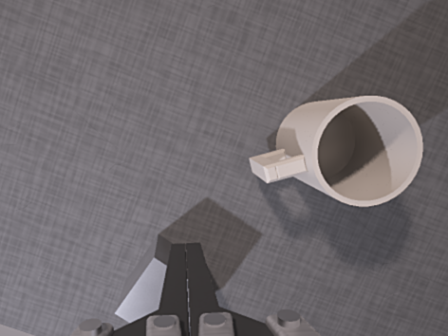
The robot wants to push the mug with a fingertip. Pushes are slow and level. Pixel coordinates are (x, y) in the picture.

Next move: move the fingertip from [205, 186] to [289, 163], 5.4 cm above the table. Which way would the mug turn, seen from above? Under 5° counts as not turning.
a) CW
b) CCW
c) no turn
c
